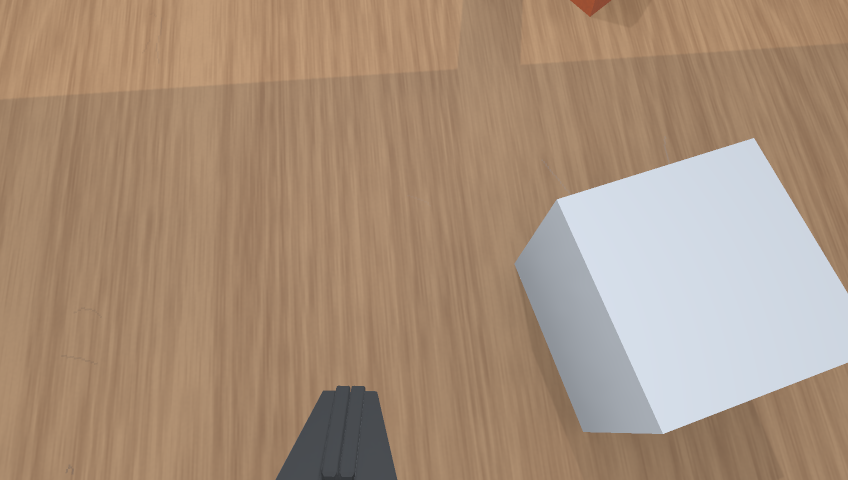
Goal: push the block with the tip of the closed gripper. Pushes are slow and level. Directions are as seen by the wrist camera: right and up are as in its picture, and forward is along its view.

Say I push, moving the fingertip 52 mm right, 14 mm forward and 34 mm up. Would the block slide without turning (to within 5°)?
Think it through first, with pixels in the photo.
The push goes from [352, 416] to [605, 233].
In the photo, it goes mostly right.
The center of mass is at [661, 297].
The push's line passes above the center of mass.
Pushing right, above the center of mass, turns it clockwise.
Answer: No
